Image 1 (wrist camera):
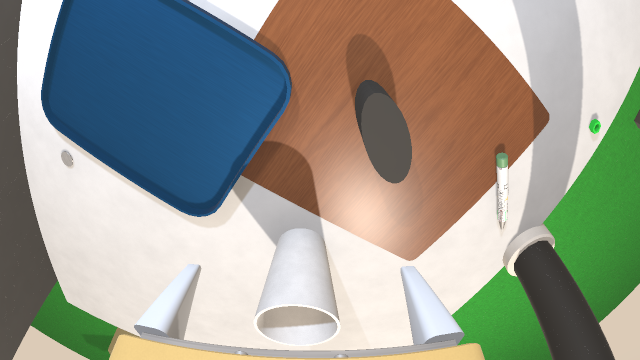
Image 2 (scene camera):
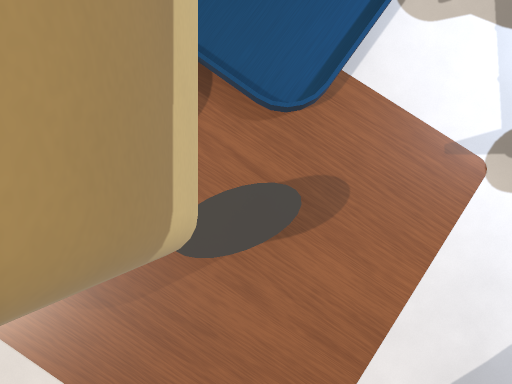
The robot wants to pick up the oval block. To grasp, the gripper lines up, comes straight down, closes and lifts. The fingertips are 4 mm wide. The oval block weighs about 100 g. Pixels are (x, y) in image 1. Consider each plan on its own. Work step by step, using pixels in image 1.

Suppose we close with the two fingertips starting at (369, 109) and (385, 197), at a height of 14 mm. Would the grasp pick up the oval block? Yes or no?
Way in: a finger hits the oval block at (377, 120).
Answer: No

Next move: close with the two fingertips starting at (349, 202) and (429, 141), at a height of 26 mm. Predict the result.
Way in: clear.
The fingers overlap it by 19 mm from their tips.
They meet a corner or a slope.
That's too steep for friction to hold.
Answer: It slips out as the fingers close.

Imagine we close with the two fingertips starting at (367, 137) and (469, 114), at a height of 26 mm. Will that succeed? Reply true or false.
Way in: a finger hits the oval block at (369, 145).
Answer: false
